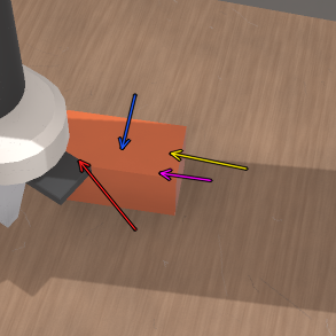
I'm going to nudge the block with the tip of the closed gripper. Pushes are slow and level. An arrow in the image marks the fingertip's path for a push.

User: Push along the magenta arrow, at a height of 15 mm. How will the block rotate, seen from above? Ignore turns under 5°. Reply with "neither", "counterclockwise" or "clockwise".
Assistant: neither
